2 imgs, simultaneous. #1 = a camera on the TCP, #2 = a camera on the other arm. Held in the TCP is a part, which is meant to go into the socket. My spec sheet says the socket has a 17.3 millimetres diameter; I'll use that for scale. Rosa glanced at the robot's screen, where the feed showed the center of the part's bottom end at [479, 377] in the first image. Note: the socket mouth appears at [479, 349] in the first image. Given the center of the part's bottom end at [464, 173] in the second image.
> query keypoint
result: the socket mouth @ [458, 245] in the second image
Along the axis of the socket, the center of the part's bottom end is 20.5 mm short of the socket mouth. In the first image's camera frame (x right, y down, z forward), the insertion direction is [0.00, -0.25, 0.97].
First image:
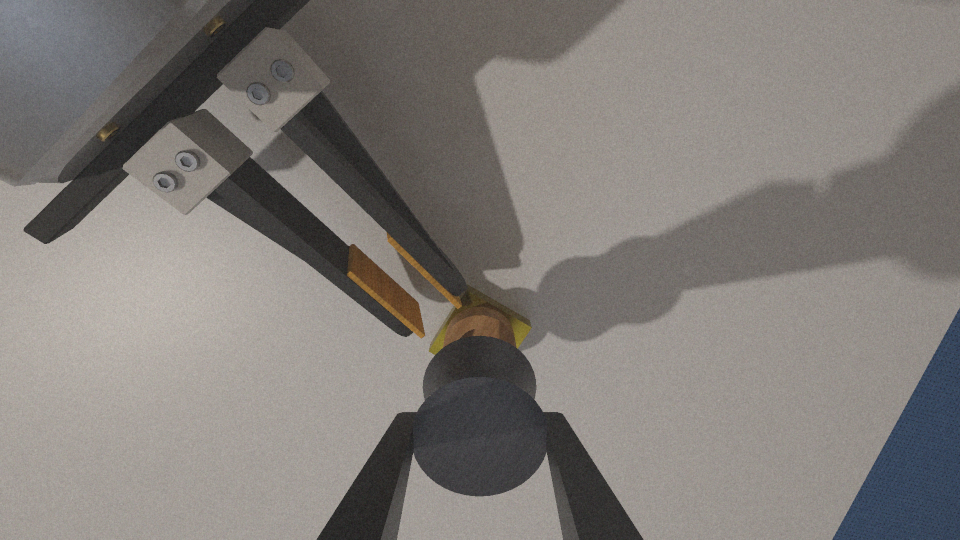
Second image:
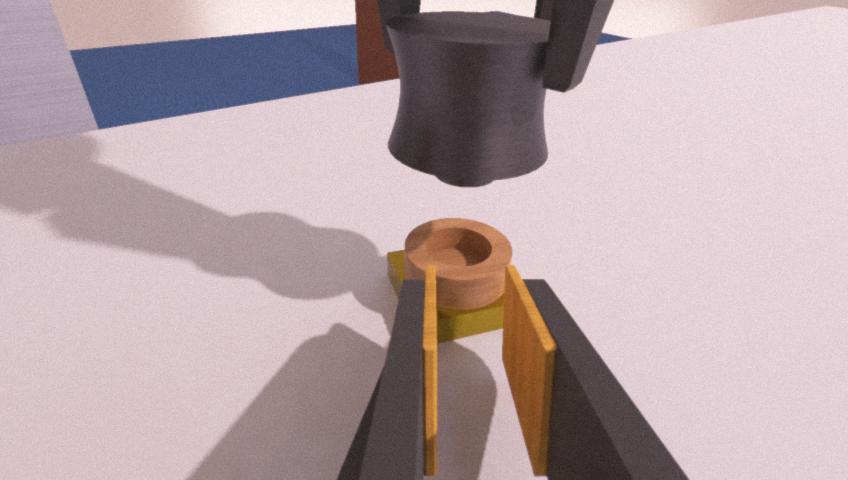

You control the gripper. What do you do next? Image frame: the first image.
It's lined up and straight, so push it straight in.
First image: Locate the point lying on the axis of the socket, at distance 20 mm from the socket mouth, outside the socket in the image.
[479, 376]
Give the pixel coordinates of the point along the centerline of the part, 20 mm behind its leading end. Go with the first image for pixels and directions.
[479, 412]
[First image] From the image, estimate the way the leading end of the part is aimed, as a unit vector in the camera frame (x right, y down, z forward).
[0.00, -0.26, 0.97]
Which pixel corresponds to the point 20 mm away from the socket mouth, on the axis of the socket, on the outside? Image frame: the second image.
[464, 175]
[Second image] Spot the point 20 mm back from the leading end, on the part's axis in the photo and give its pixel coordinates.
[472, 85]
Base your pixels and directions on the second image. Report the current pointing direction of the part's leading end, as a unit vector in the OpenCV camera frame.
[-0.03, 0.83, 0.55]
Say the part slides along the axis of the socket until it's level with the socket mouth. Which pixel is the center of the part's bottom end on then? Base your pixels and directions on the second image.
[458, 245]
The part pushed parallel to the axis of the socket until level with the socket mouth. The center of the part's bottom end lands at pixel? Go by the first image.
[479, 350]
